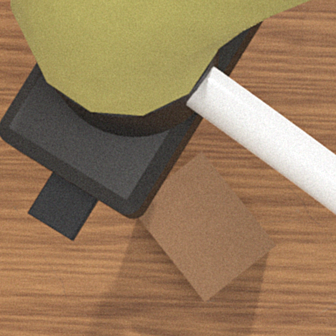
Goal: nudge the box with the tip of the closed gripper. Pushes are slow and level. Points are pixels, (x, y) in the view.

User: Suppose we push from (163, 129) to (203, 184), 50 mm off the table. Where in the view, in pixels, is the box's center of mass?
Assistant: (203, 229)

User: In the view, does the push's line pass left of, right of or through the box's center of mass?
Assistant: Right of it

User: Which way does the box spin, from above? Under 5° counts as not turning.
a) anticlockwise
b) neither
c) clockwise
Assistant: c
